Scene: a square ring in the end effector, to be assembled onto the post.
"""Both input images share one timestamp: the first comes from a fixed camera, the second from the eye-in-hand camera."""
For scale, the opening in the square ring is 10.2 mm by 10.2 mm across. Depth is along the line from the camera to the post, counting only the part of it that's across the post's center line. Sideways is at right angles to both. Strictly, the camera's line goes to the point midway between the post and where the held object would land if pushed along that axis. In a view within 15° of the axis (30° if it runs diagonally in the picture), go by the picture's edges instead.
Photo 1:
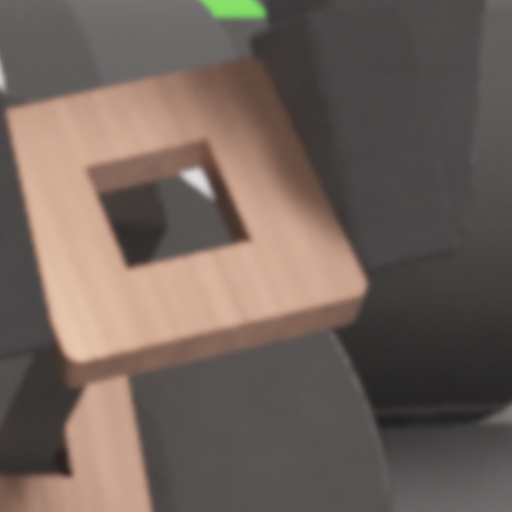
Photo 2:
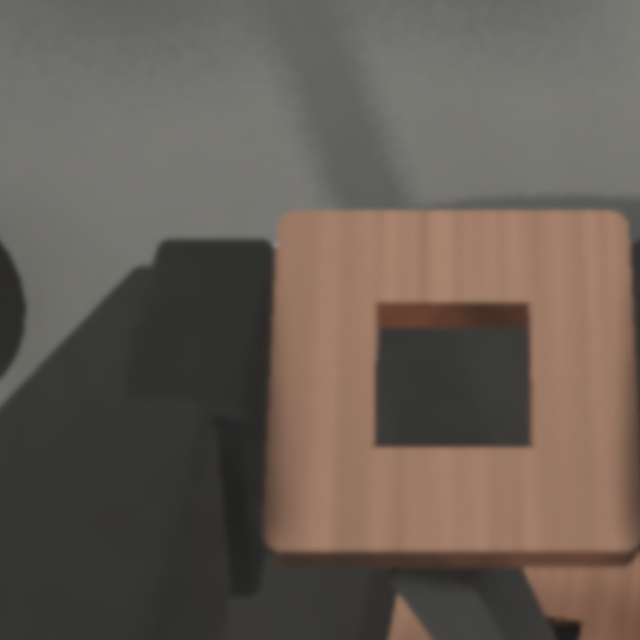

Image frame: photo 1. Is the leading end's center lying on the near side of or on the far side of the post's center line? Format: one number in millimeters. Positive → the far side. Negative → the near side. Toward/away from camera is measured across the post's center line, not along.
-7
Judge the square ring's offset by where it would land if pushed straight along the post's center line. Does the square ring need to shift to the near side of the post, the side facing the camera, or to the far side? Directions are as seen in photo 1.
far
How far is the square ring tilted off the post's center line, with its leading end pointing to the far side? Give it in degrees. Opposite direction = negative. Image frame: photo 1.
6
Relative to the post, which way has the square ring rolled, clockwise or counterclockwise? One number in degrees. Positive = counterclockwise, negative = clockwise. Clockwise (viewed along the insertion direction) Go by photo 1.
11
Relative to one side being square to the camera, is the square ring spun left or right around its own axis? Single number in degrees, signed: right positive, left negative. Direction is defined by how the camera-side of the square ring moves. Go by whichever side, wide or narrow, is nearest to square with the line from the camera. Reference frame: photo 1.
29
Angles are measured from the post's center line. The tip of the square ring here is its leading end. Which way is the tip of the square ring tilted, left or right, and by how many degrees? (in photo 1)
Right, 9 degrees
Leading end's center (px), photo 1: (161, 234)
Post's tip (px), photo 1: (127, 192)
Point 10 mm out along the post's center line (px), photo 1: (164, 114)
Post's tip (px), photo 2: (440, 541)
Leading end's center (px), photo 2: (453, 396)
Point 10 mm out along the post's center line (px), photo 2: (411, 492)
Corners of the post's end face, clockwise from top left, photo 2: (410, 499), (485, 509), (471, 584), (395, 573)
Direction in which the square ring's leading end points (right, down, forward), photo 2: [0.00, 0.41, 0.91]
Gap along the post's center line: 6 mm
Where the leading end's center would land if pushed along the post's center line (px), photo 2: (467, 427)
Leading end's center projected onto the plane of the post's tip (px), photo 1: (139, 276)
